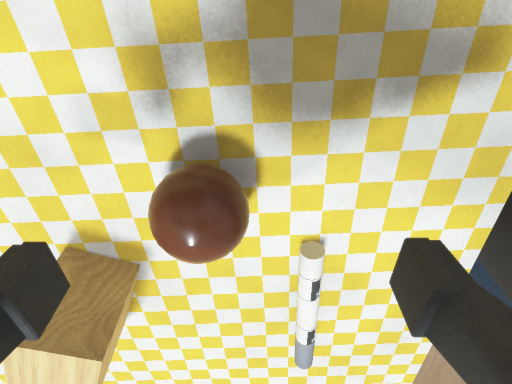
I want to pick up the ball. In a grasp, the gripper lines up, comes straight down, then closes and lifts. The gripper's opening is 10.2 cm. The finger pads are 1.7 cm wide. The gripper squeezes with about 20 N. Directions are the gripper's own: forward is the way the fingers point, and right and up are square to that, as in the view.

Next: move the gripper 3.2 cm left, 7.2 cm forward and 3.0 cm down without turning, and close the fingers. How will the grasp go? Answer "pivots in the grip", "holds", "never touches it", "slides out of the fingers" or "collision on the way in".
holds
